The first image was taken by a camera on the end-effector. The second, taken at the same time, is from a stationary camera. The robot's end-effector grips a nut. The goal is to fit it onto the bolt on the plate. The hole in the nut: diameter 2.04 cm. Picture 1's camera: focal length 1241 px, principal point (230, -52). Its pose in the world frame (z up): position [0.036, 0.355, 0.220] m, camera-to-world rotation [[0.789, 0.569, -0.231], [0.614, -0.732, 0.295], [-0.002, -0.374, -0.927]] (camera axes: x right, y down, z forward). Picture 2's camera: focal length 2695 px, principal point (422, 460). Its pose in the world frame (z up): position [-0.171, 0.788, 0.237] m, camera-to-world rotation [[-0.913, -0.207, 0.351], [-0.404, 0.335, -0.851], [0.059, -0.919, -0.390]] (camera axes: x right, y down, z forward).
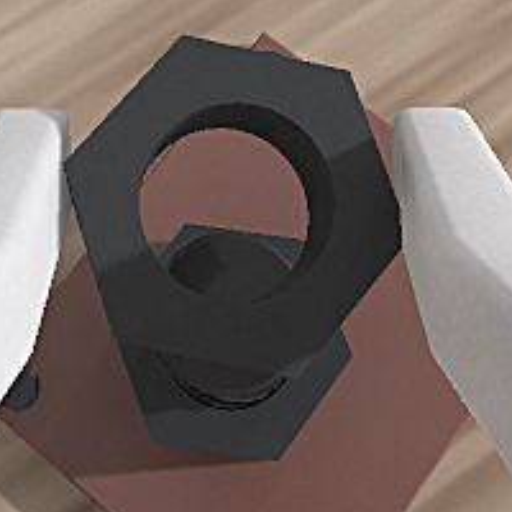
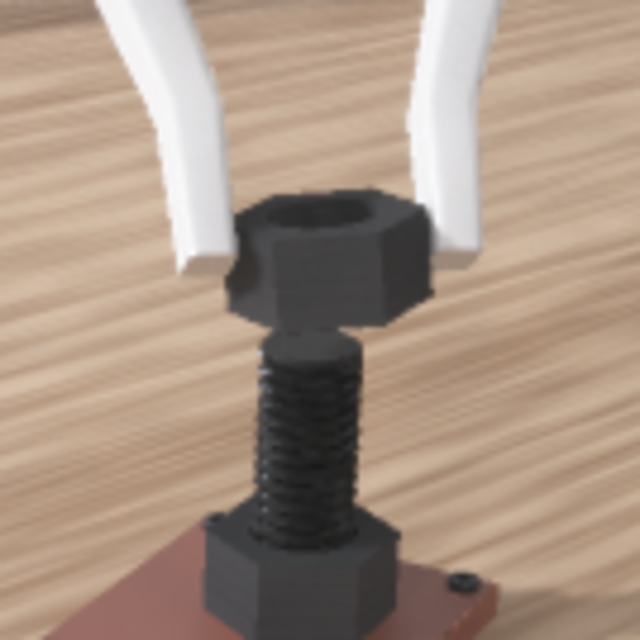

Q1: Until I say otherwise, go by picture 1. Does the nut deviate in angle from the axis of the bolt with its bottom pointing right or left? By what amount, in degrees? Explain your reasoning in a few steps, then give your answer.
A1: Bottom at (221, 215)
10 mm back along its center line: (230, 207)
If it were straight, that would be at (221, 199)
The difference has a component of 9.7 px right
At about 9.17 px/mm, that's 9.7 / 9.17 = 1.1 mm
Its top leans asin(1.1 / 10) = 6° that way, so its bottom points left
Answer: 6 deg left
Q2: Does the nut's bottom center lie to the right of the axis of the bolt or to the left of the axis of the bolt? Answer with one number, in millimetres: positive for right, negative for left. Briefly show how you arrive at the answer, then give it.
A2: Bottom at (221, 215), bolt at (229, 312)
Gap along the axis ≈ 11.1 mm
Pushed straight on, it lands at (222, 231)
Its miss has a component of 7.5 px left
Scale that way ≈ 8.1 px/mm
Offset = 7.5 / 8.1 = 0.9 mm
Answer: -0.9
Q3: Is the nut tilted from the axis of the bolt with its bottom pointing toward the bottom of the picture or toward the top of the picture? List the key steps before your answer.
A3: Bottom at (221, 215)
10 mm back along its center line: (230, 207)
If it were straight, that would be at (221, 199)
The difference has a component of 7.4 px toward the bottom of the picture
At about 9.2 px/mm, that's 7.4 / 9.2 = 0.8 mm
Its top leans asin(0.8 / 10) = 5° that way, so its bottom points toward the top of the picture
Answer: up
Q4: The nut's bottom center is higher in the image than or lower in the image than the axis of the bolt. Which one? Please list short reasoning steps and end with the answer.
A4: Bottom at (221, 215), bolt at (229, 312)
Gap along the axis ≈ 11.1 mm
Pushed straight on, it lands at (222, 231)
Its miss has a component of 81.1 px toward the top of the picture
Scale that way ≈ 8.3 px/mm
Offset = 81.1 / 8.3 = 9.8 mm
Answer: higher
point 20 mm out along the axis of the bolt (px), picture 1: (229, 293)
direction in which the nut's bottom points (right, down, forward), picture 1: [-0.10, 0.30, 0.95]
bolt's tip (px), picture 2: (312, 343)
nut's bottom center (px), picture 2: (330, 305)
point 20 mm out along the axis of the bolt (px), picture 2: (316, 240)
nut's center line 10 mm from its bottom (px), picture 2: (326, 251)
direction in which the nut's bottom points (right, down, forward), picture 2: [0.06, 0.94, 0.34]
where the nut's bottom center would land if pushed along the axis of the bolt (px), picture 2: (328, 362)
